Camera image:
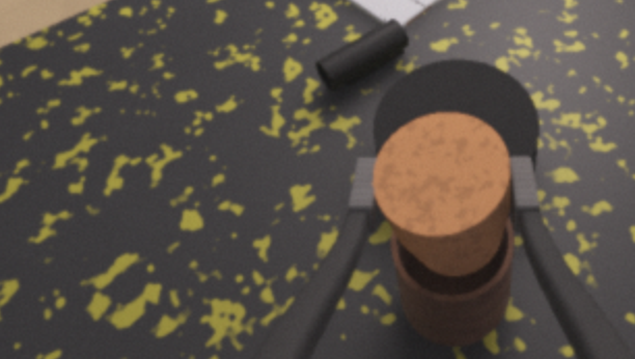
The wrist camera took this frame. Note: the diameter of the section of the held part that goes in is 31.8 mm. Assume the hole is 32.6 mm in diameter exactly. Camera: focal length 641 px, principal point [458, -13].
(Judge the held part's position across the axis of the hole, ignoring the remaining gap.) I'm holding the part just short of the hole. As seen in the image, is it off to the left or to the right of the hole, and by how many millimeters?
To the right, 1 mm

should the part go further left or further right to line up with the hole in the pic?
further left

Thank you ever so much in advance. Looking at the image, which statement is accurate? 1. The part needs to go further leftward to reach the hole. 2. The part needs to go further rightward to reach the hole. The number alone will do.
1

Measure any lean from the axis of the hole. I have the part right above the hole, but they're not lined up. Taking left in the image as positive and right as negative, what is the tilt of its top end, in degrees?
6°

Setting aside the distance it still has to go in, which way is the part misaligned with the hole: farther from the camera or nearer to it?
Nearer

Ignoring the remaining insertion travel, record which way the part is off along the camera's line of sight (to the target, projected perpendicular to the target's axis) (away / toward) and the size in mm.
Toward, 3 mm

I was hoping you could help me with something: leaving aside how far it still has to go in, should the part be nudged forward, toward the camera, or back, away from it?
back
